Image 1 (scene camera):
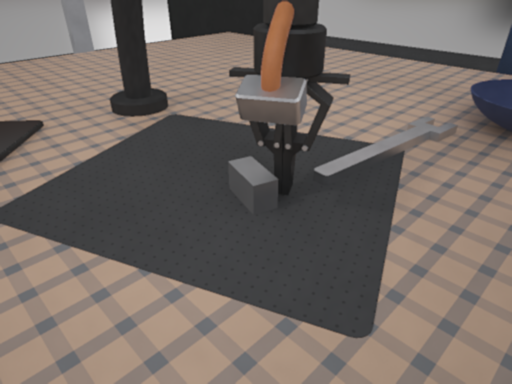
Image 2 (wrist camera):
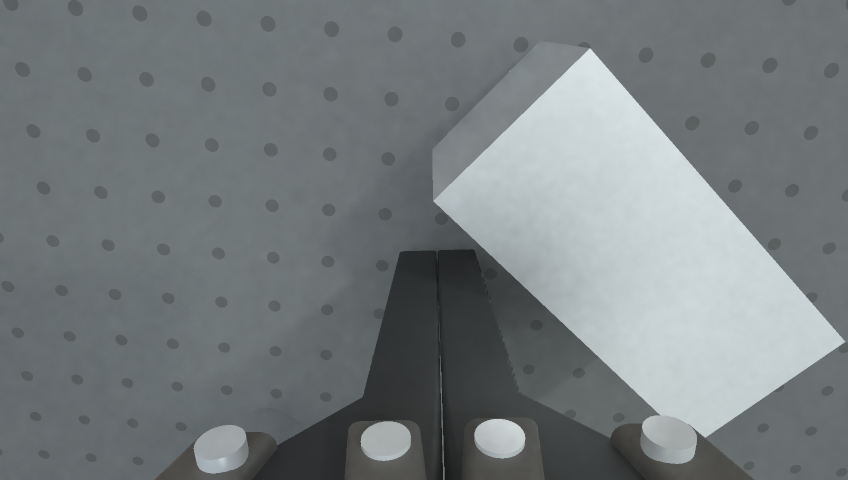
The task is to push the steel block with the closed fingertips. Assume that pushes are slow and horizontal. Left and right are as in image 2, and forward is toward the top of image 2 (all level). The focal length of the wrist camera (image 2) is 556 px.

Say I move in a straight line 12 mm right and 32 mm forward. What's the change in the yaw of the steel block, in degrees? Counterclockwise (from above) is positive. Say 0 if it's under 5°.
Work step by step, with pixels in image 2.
The push goes from [438, 304] to [515, 136].
In image 2, it goes mostly up.
The center of mass is at [612, 233]. Projected to the push's height, it's at [593, 211].
The push's line passes left of the center of mass.
Pushing up, left of the center of mass, turns it clockwise.
Answer: -38

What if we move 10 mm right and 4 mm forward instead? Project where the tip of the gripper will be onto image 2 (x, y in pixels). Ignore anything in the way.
[491, 285]
